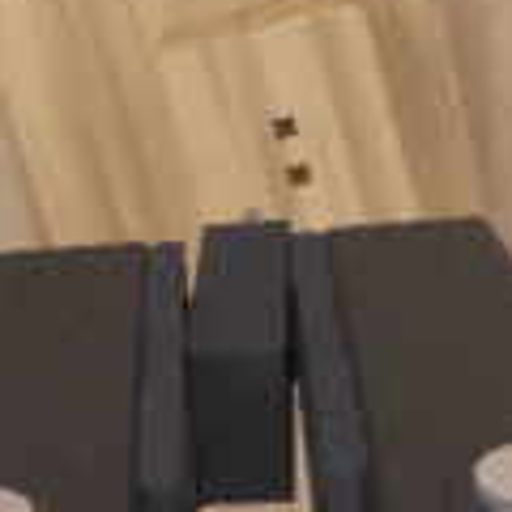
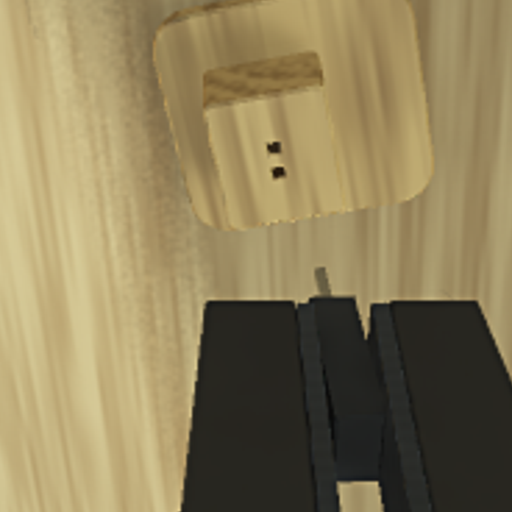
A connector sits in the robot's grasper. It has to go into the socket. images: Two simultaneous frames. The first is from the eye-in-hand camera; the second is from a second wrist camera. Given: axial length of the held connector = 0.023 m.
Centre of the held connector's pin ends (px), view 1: [255, 247]
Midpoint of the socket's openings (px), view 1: [292, 152]
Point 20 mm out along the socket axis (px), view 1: [311, 251]
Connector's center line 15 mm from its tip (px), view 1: [246, 353]
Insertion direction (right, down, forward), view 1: [-0.07, -0.28, 0.96]
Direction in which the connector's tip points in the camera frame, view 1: [-0.01, -0.29, 0.96]
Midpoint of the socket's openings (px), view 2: [276, 161]
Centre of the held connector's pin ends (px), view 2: [318, 285]
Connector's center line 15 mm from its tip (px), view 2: [342, 384]
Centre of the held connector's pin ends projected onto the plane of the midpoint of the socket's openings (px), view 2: [303, 170]
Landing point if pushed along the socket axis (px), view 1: [243, 138]
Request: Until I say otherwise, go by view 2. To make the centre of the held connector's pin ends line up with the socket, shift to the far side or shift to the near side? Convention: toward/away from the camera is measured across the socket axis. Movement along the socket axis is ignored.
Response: Near side
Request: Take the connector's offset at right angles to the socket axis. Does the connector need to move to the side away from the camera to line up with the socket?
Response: No
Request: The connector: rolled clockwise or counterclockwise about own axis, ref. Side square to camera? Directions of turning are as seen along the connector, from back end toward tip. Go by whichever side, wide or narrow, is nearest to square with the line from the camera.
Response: Clockwise
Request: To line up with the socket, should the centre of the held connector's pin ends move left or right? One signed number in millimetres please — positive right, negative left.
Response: -3.1
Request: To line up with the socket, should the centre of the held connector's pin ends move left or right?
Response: Left
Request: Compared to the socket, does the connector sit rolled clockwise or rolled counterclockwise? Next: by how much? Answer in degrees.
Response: Clockwise, 12°
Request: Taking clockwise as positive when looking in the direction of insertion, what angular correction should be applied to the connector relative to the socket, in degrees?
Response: -12°
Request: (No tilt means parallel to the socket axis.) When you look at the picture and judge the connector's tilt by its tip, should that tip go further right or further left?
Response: The tip should go further right.
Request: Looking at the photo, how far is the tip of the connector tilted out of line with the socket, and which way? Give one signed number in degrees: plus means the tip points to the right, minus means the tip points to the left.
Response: -4°
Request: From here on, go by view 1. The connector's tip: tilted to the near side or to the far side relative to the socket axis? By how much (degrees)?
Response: 0°
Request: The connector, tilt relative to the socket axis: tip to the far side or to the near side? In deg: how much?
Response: 0°
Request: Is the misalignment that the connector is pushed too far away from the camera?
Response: No
